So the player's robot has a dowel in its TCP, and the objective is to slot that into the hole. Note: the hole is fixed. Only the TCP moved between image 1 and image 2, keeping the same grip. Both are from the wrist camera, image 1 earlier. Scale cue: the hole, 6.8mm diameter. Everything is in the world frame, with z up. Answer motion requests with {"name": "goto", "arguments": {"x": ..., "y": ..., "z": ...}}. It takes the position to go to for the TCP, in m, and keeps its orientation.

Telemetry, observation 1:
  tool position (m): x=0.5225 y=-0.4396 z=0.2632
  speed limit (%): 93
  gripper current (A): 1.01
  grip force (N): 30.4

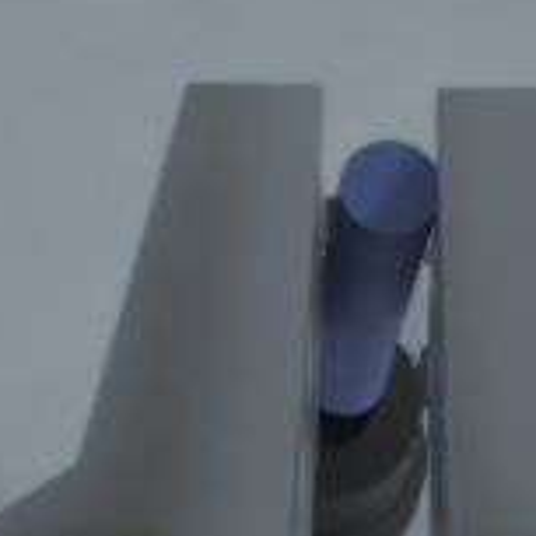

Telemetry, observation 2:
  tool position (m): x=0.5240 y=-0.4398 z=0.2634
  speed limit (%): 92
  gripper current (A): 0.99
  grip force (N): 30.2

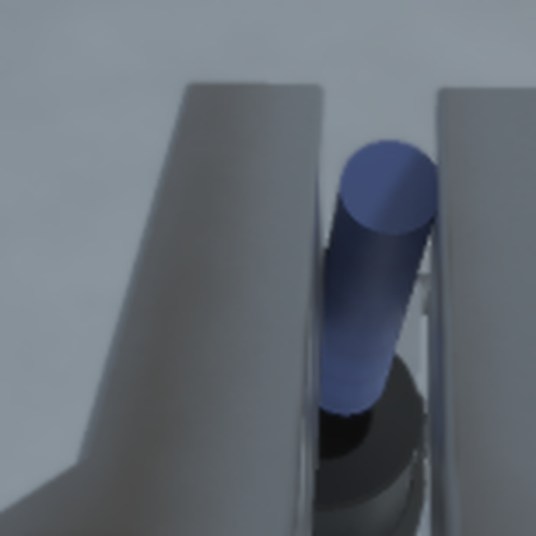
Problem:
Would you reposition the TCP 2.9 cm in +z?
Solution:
{"name": "goto", "arguments": {"x": 0.5240, "y": -0.4398, "z": 0.2924}}
